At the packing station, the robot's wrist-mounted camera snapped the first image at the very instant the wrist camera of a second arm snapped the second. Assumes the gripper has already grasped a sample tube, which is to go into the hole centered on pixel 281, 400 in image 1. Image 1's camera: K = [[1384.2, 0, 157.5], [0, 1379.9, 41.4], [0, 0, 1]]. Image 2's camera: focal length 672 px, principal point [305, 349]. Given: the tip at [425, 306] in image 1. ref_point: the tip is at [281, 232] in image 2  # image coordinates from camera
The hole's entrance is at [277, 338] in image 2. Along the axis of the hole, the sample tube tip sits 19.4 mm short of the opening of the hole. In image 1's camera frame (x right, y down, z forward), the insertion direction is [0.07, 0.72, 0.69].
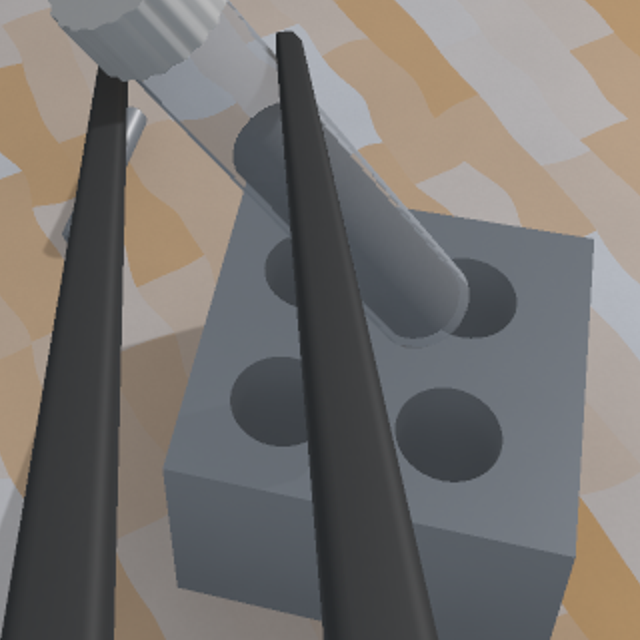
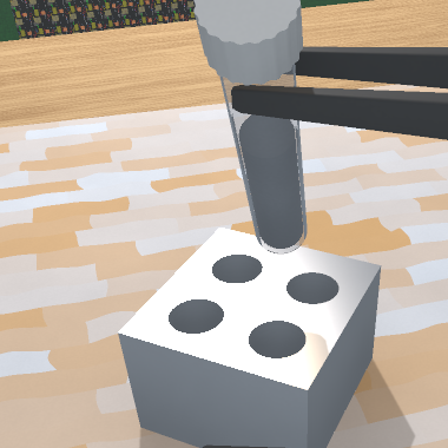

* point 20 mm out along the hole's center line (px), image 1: [281, 319]
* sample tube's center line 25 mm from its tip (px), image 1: [337, 210]
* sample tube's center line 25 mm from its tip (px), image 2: [273, 178]
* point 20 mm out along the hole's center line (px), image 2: [275, 274]
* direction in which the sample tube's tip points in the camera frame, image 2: [0.04, 0.32, 0.95]
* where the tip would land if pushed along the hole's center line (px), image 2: [283, 292]
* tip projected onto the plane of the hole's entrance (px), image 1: [416, 385]
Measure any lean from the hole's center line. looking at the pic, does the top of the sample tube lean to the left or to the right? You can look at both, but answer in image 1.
left
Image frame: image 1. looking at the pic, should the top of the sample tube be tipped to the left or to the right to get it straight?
right
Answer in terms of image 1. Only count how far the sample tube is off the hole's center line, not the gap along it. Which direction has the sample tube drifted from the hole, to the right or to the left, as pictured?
It has drifted to the right.
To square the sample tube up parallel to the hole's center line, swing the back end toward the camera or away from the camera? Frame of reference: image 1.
away
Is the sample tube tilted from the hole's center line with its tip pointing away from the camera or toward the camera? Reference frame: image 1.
away
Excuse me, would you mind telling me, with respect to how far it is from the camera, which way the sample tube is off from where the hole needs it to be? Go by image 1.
Too far from the camera
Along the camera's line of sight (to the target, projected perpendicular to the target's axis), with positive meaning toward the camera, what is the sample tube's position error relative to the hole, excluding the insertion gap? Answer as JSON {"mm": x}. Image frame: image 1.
{"mm": -4}
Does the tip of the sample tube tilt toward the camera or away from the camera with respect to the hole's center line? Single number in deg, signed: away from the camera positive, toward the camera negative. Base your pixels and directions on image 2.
29
